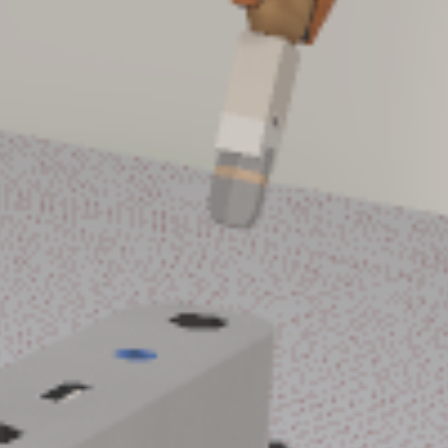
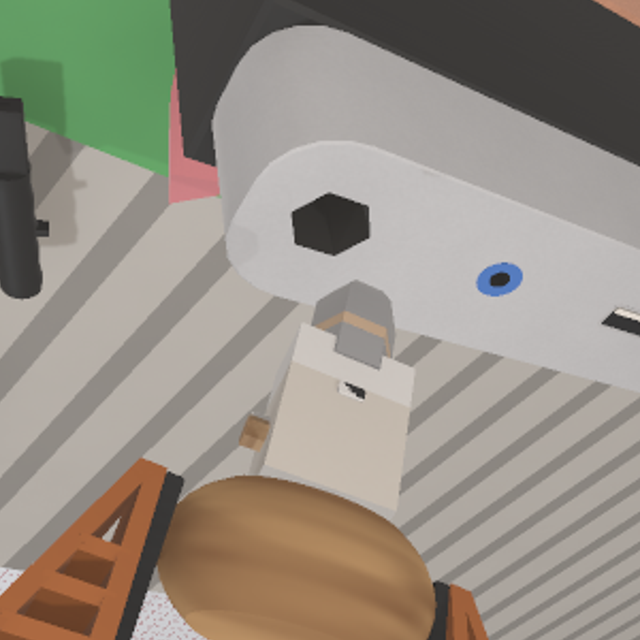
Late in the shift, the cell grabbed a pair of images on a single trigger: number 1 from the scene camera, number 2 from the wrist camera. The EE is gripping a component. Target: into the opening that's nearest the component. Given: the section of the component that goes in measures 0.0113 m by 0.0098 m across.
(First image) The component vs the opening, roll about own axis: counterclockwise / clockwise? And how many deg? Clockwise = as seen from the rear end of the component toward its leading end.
Counterclockwise, 5°
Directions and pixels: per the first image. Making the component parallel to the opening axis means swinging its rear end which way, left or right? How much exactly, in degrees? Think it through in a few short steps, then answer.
Leading end at (230, 225)
30 mm back along its center line: (262, 82)
If it were straight, that would be at (239, 79)
The difference has a component of 23.6 px right
At about 5.0 px/mm, that's 23.6 / 5.0 = 4.7 mm
Its rear end leans asin(4.7 / 30) = 9° that way, so its leading end points left
Answer: Left, 9°
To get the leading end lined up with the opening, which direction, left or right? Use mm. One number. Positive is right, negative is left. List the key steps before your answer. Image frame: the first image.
Leading end at (230, 225), opening at (198, 321)
Gap along the axis ≈ 20.7 mm
Pushed straight in, it lands at (224, 323)
Its miss has a component of 26.0 px right
Scale that way ≈ 4.94 px/mm
Offset = 26.0 / 4.94 = 5.3 mm
Answer: -5.3
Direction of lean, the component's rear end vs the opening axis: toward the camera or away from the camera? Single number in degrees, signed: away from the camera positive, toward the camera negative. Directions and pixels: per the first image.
17
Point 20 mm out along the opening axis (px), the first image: (204, 226)
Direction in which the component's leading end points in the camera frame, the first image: [-0.21, 0.98, -0.06]
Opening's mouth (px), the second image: (331, 225)
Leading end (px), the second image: (359, 303)
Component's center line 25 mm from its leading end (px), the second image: (334, 428)
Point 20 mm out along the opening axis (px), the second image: (350, 325)
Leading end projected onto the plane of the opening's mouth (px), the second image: (338, 199)
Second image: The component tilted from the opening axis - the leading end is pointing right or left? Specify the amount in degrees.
Right, 14°
